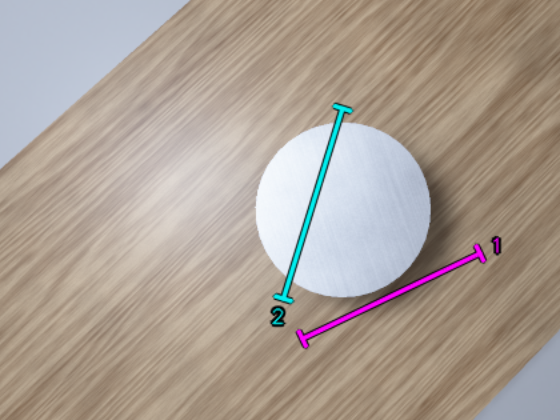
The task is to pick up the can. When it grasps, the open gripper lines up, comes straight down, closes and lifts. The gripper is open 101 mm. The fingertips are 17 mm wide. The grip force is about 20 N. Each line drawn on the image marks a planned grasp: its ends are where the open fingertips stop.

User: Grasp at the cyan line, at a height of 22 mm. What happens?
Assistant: It's held firmly, and lifts cleanly.
